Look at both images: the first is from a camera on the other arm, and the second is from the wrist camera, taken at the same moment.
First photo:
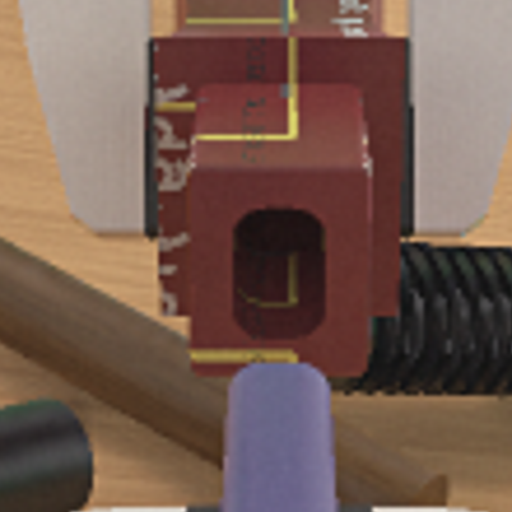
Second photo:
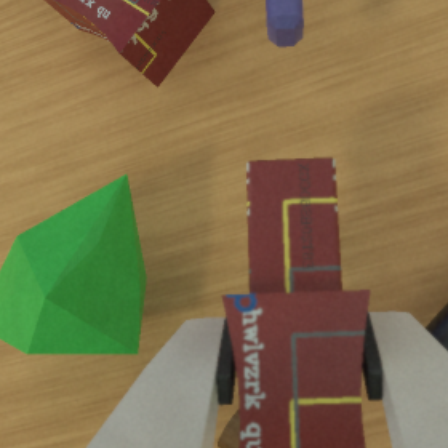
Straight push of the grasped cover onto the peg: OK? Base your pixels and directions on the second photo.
Yes. It's lined up and straight, so slide it straight on.
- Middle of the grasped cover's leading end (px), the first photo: x=279, y=274
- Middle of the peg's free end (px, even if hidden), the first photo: x=279, y=422
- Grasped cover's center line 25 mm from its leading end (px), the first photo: x=279, y=170
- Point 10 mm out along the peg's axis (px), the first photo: x=279, y=359
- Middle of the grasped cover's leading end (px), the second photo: x=291, y=173
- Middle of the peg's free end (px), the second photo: x=285, y=38
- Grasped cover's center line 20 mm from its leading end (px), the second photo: x=295, y=287
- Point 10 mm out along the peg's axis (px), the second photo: x=287, y=88
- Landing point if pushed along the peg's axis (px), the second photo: x=285, y=38
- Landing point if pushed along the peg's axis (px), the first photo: x=279, y=422

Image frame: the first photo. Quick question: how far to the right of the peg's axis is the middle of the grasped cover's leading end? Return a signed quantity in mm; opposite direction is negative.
0

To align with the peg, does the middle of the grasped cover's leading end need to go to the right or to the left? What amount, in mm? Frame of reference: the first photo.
0 mm

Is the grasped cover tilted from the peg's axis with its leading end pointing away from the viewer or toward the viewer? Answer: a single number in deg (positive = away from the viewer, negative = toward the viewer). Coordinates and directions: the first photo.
0
